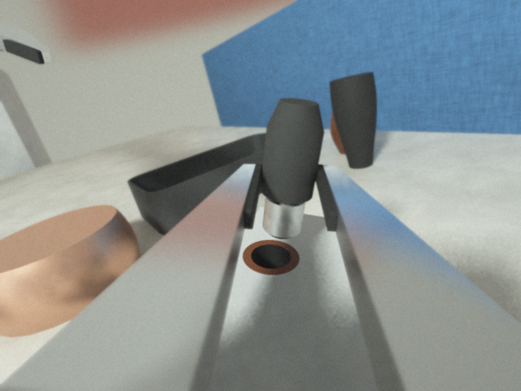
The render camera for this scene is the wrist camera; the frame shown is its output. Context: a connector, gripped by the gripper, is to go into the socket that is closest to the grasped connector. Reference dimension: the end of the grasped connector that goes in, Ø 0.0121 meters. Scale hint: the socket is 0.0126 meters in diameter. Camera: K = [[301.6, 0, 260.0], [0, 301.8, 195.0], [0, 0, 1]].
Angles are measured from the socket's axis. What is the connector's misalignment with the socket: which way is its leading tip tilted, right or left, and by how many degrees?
Left, 3.6 degrees

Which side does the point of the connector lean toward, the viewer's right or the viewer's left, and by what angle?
The viewer's left, 3.6°

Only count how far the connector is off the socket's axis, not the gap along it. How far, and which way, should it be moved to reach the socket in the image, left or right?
2.7 mm left

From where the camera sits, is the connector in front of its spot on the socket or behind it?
behind

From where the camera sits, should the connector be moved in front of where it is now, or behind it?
in front

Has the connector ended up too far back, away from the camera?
Yes
